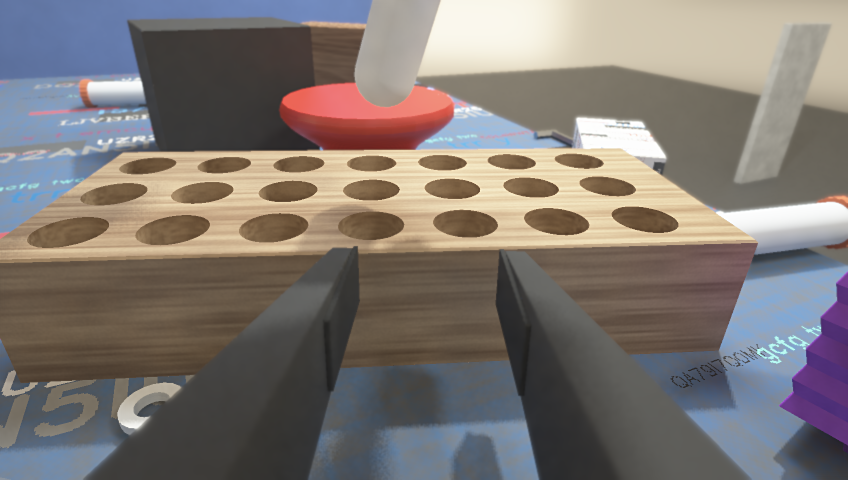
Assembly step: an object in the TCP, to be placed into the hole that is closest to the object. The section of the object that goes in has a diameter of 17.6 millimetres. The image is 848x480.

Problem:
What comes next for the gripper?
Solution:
Tilt the object's back end 17° left and 2° farther from the camera, pivoting on its tip. Shift the object 2.4 mm left and 1.3 mm farther from the camera. Then slide it straight in.

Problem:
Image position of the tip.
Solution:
[376, 104]

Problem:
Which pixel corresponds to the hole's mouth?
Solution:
[371, 189]

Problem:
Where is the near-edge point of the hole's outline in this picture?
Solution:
[371, 200]

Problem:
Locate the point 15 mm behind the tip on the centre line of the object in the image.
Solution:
[391, 53]

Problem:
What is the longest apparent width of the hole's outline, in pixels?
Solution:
57

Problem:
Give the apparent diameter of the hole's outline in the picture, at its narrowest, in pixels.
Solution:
21

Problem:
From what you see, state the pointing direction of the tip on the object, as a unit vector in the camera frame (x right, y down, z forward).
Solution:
[-0.32, 0.84, 0.45]

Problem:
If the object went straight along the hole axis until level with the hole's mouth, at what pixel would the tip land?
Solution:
[378, 191]

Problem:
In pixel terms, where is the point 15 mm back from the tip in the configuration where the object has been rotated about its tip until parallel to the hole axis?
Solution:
[375, 50]

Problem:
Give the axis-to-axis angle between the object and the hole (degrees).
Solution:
17

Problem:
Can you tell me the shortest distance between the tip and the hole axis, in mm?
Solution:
2.7
